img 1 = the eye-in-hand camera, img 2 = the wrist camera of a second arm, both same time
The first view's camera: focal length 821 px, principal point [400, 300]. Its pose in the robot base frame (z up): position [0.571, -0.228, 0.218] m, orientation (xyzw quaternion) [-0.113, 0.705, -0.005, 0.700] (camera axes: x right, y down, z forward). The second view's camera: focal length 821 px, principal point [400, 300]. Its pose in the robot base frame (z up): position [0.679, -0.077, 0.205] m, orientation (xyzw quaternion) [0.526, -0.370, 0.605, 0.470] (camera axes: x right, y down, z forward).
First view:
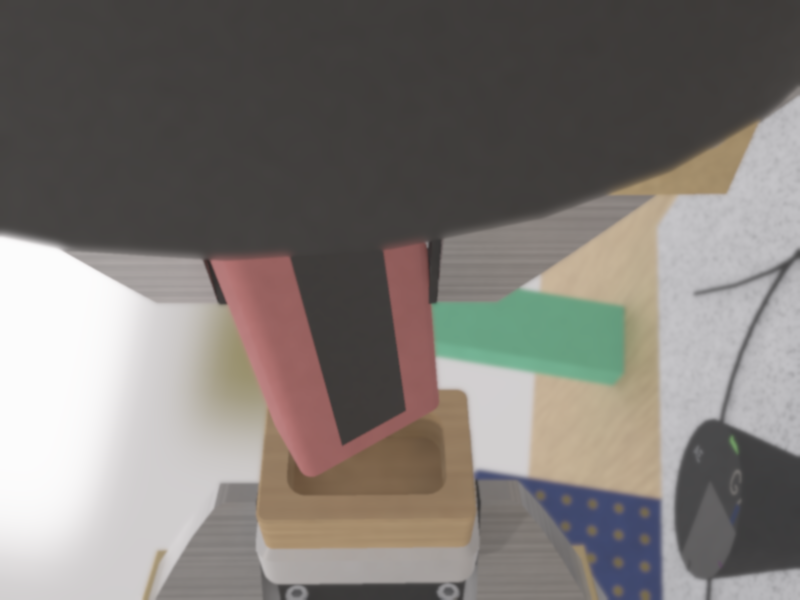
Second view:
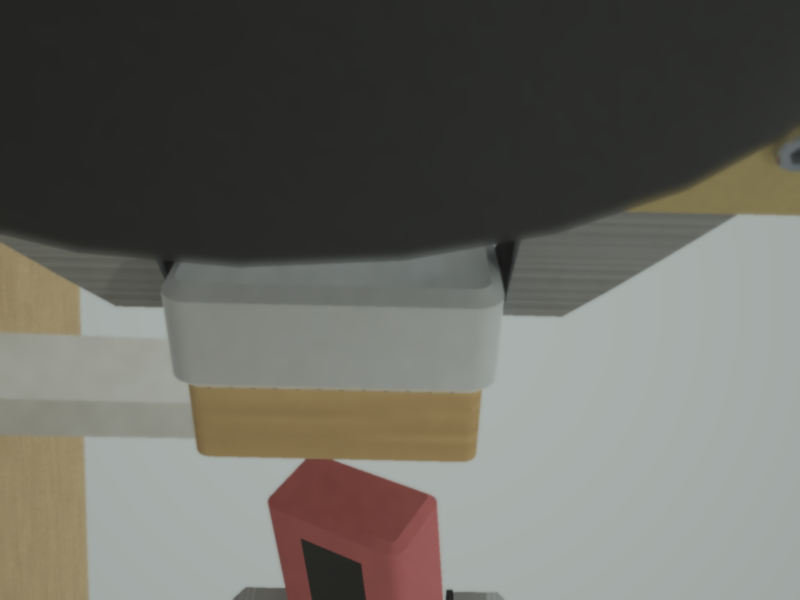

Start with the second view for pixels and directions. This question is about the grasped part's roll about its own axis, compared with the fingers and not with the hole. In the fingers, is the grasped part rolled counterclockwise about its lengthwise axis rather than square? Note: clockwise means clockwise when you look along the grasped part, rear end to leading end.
yes
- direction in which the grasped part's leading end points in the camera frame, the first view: [0.08, 0.62, 0.78]
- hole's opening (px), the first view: [367, 451]
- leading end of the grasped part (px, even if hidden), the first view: [357, 415]
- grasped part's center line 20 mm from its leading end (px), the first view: [338, 333]
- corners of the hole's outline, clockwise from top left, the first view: [291, 411], [443, 409], [447, 494], [285, 495]
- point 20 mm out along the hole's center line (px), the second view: [344, 512]
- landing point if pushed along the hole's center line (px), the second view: [349, 410]
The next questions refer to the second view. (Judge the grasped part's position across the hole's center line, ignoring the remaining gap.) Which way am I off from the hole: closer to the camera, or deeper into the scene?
Closer to the camera.
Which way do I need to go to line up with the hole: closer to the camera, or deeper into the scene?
Deeper into the scene.
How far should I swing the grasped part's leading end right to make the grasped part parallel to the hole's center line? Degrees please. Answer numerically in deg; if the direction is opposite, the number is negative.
5
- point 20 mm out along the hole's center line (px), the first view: [364, 384]
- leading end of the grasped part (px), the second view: [350, 495]
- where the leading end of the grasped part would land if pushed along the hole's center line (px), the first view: [360, 462]
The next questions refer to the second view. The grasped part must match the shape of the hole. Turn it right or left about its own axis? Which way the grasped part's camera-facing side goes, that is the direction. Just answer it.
right
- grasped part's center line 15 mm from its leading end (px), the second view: [360, 569]
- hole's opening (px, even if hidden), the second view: [342, 401]
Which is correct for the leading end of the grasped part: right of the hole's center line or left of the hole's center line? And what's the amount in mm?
0.9 mm right
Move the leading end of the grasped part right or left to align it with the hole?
left
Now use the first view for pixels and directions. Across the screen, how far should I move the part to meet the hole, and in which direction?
1.2 mm to the right
